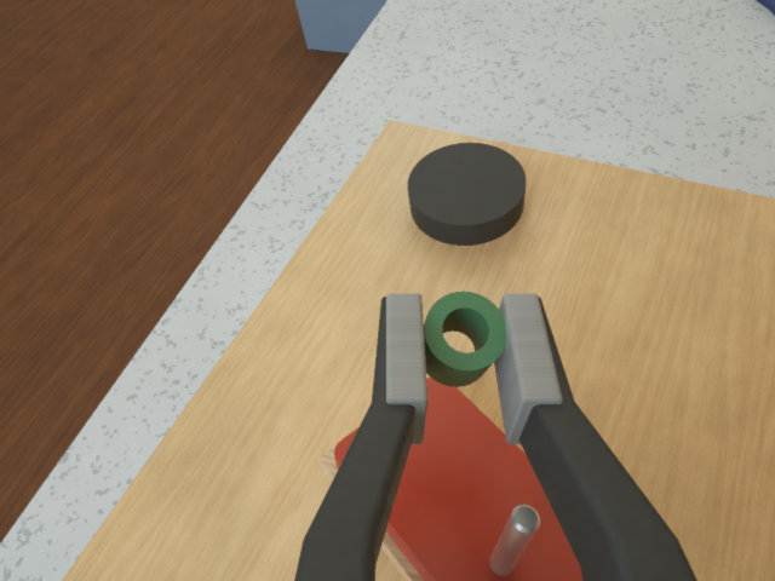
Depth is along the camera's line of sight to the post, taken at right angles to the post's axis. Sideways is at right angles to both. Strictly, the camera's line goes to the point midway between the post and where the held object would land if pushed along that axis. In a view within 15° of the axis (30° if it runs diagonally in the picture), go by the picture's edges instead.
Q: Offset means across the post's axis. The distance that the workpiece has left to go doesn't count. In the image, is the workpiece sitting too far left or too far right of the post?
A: Left
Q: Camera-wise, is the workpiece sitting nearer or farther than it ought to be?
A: farther
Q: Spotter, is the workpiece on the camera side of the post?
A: No
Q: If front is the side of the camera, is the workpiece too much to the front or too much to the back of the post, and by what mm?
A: Too much to the back, 34.3 mm.
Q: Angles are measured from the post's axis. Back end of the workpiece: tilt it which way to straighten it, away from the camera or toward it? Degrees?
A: Away from the camera, 19°
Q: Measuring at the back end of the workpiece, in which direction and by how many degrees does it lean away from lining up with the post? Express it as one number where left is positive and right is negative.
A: -9°
